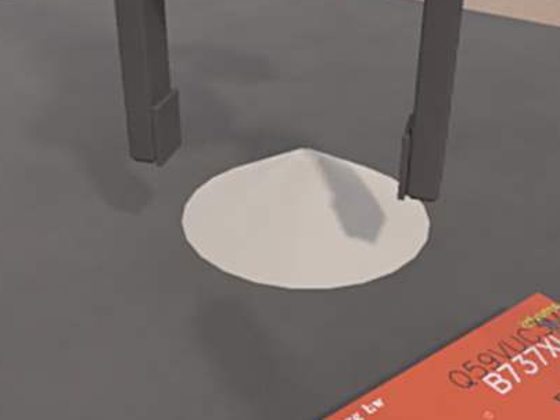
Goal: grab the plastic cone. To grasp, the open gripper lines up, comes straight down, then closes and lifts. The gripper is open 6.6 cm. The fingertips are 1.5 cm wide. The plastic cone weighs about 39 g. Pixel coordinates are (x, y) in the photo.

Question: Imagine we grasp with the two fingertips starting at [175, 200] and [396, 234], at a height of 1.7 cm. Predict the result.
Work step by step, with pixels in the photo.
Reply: Way in: clear.
Between the pads: nothing. They close 0.6 cm short of it.
Answer: The fingers miss it, and close on air.
